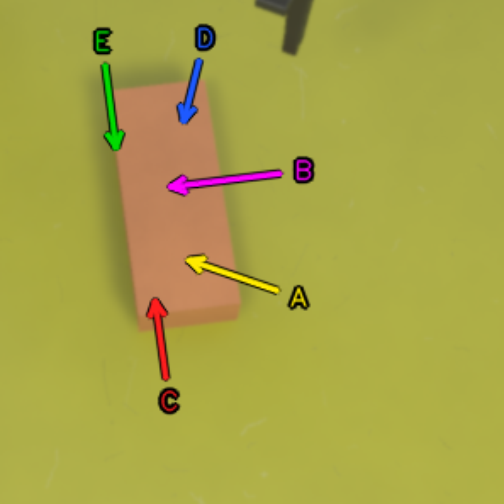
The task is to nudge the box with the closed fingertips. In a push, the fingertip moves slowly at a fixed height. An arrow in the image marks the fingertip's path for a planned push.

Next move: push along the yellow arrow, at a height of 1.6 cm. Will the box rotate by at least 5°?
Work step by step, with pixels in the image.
The push goes from [276, 290] to [189, 260].
In the image, it goes mostly left.
The center of mass is at [172, 204].
The push's line passes below the center of mass.
Pushing left, below the center of mass, turns it clockwise.
Answer: Yes
